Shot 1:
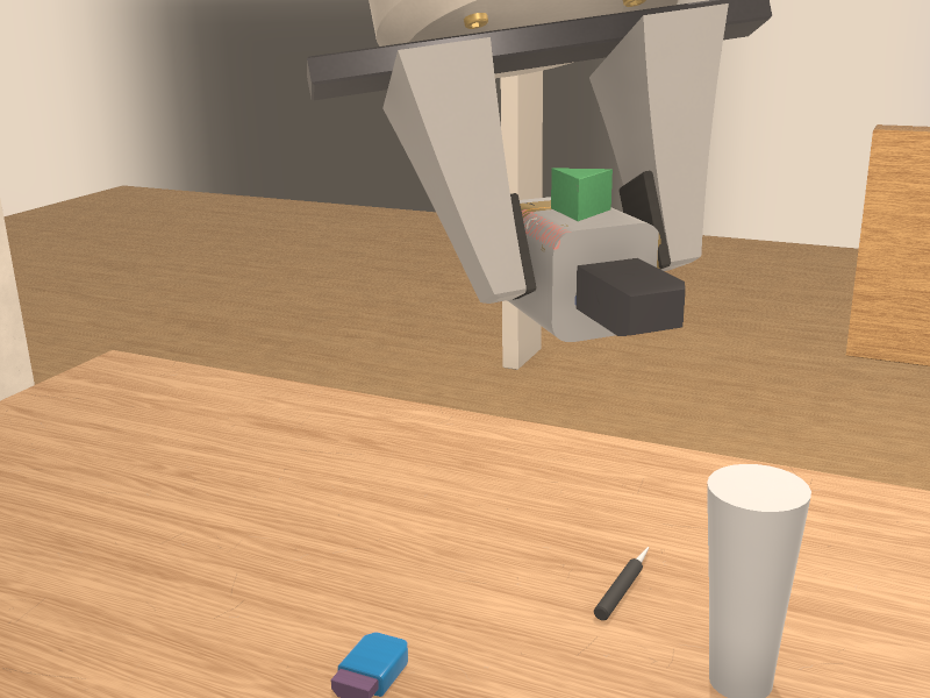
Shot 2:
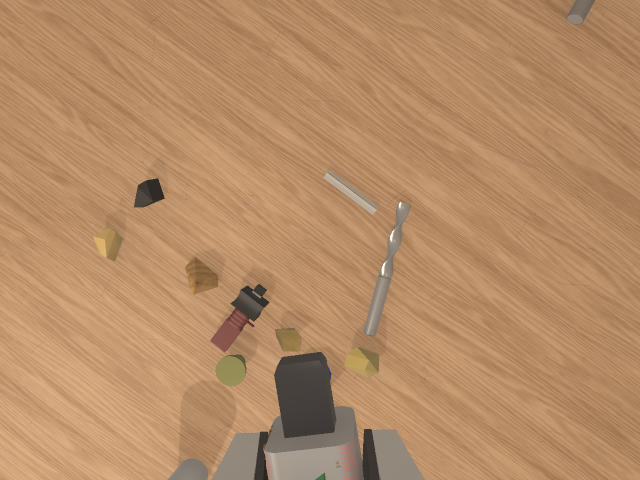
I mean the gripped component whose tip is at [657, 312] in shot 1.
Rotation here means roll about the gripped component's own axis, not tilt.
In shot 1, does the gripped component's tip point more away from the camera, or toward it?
Toward
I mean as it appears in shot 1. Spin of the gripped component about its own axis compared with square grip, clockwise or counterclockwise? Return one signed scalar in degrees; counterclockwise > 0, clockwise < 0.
-6
